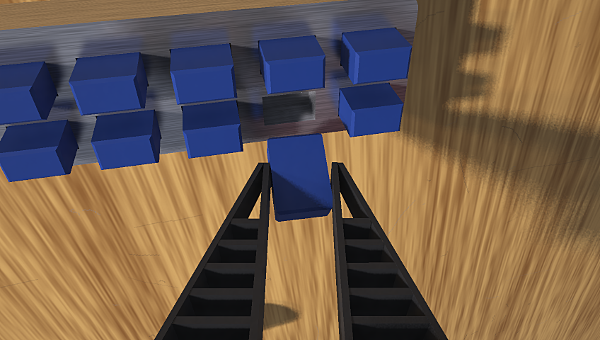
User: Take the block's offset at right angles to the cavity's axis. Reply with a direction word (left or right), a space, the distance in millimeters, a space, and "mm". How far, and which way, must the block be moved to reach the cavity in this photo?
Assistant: right 2.2 mm
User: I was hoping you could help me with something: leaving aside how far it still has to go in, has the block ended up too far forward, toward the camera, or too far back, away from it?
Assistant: back
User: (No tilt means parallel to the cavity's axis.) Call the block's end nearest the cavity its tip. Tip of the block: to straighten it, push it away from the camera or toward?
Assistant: Away
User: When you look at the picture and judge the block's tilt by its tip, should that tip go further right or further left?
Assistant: The tip should go further left.
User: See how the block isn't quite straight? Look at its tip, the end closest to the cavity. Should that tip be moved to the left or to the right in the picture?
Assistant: Left
